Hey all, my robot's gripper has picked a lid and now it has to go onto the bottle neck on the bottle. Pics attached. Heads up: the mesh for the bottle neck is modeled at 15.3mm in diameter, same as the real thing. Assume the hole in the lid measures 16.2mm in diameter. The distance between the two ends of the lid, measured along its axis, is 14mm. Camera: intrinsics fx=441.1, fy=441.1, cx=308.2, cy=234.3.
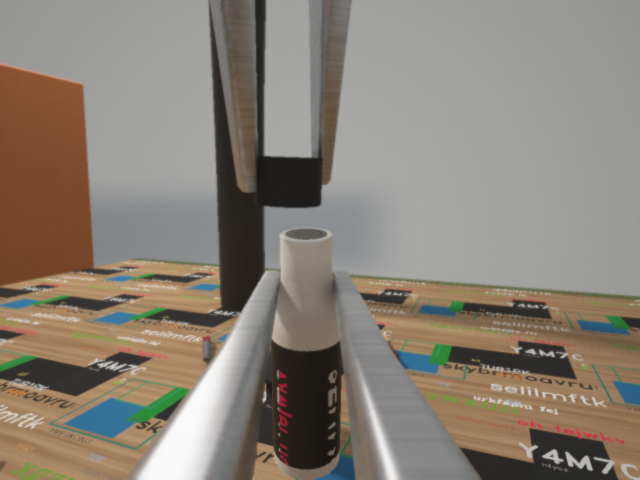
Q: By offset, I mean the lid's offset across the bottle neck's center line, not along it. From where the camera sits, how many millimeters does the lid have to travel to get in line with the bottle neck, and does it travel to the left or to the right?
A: 5 mm, to the right

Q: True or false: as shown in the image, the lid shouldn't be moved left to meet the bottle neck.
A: True

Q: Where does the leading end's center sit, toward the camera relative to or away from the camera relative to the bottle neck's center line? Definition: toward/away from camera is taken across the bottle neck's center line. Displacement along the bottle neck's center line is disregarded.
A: Away

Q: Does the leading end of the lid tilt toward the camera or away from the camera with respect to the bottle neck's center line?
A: Toward

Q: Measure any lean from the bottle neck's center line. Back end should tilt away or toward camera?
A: toward

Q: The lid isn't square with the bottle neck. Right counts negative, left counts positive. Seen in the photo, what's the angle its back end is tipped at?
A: -2.1°

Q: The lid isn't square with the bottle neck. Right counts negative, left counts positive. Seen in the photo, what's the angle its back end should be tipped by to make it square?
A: 2.1°

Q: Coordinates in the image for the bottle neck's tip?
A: [306, 233]

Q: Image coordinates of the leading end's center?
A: [288, 204]

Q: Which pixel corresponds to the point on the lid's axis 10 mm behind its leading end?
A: [289, 170]

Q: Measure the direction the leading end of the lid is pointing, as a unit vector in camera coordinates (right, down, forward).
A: [-0.03, 0.98, 0.17]

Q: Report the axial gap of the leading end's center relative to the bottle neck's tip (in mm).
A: 8 mm

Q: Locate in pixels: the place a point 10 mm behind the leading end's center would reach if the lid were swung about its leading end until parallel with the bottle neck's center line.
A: [287, 170]

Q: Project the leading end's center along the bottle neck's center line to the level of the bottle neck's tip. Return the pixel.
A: [288, 230]
